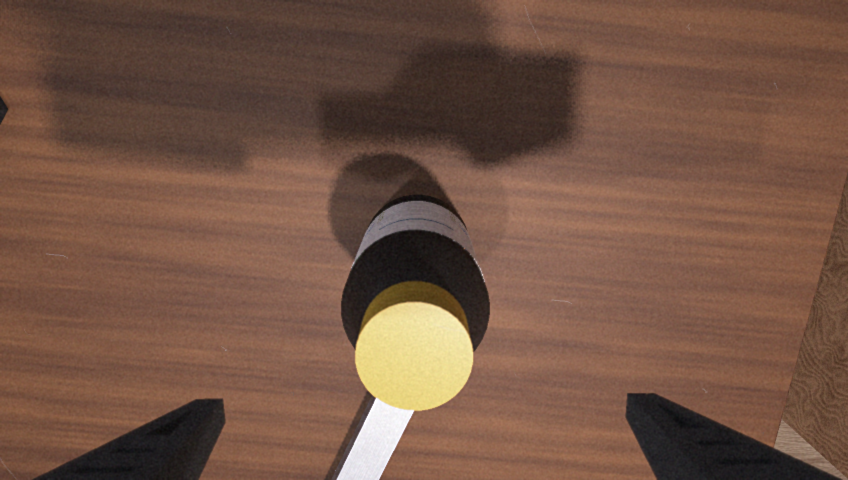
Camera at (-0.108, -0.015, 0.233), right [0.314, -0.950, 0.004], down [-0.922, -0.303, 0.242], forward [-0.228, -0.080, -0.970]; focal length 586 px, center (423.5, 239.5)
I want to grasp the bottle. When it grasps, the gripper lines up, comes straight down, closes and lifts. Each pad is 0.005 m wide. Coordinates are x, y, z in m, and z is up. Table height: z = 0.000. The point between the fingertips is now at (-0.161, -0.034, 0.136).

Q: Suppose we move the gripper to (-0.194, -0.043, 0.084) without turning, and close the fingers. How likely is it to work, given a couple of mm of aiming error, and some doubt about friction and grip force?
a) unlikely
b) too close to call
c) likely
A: a
